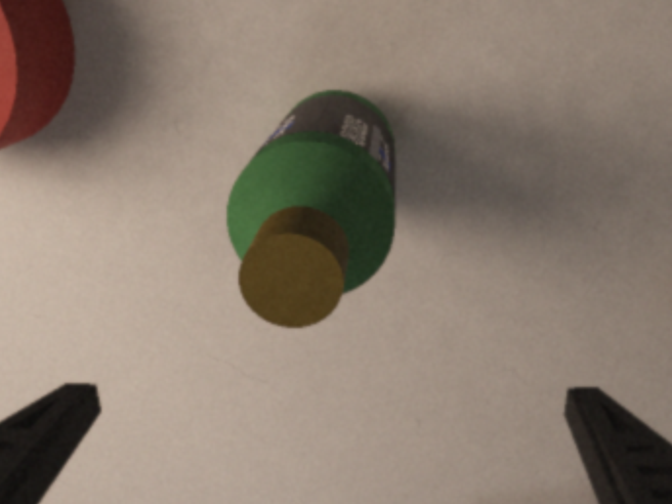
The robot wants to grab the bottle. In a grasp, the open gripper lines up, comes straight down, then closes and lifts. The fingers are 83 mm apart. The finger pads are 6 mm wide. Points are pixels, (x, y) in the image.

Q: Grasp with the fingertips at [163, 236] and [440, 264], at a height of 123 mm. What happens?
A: It's held firmly, and lifts cleanly.
